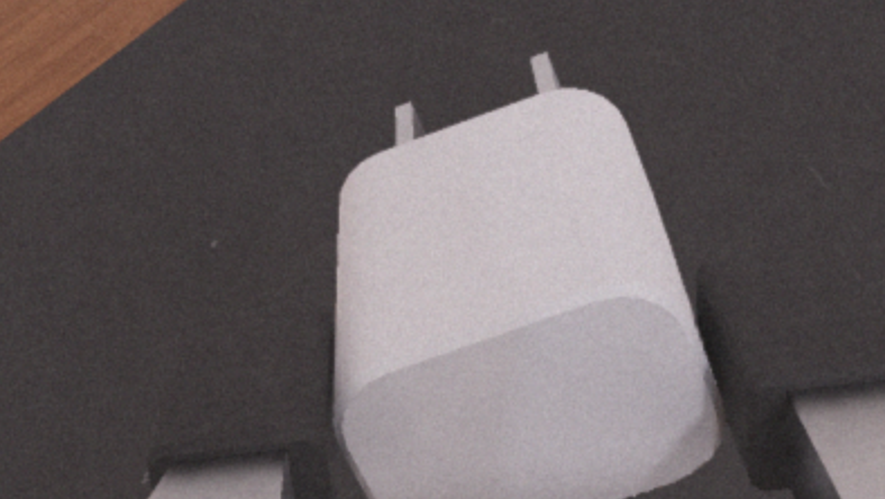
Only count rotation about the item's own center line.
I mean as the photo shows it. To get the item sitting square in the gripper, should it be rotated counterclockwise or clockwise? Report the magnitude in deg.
clockwise, 16 degrees
